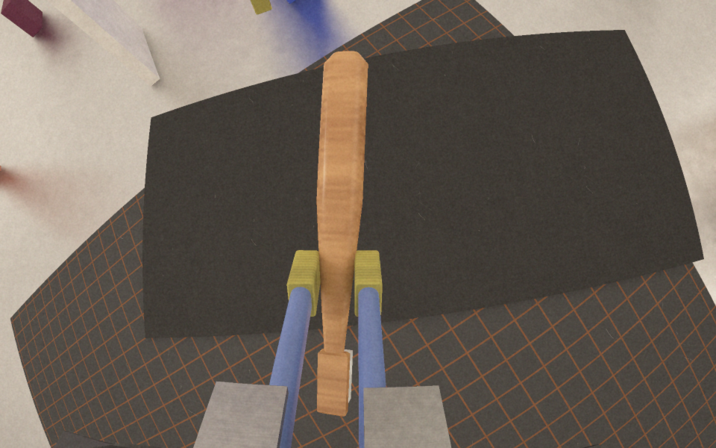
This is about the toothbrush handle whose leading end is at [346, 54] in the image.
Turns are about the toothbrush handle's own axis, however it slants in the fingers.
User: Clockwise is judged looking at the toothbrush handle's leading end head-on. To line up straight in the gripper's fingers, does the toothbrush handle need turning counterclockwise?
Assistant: Yes
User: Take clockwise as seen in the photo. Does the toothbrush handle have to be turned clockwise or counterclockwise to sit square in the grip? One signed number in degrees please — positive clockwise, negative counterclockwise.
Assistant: 12
